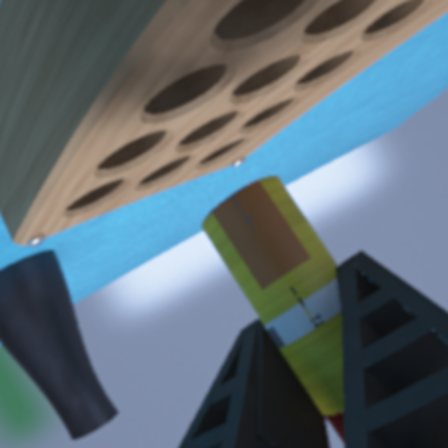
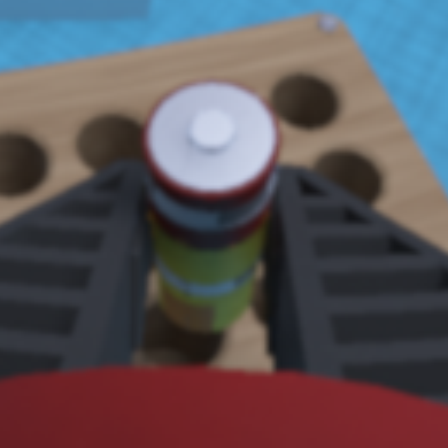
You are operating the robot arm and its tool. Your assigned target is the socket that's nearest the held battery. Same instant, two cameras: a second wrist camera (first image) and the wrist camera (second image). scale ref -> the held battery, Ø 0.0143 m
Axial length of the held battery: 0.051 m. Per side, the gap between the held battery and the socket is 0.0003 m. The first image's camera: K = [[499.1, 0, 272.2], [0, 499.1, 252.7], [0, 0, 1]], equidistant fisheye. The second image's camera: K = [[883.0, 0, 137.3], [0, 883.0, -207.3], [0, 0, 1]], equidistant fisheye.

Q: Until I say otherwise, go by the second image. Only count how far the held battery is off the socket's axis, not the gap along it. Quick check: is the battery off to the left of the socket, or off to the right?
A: It's off to the right.
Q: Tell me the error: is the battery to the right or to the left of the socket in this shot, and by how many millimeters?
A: To the right, 1.2 millimeters
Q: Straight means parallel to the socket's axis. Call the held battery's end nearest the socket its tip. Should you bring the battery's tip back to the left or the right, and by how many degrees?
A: The left, 5.6°
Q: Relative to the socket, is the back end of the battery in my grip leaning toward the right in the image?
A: No
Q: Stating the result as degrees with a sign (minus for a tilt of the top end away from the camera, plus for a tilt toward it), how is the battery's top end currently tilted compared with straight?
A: +6.6°
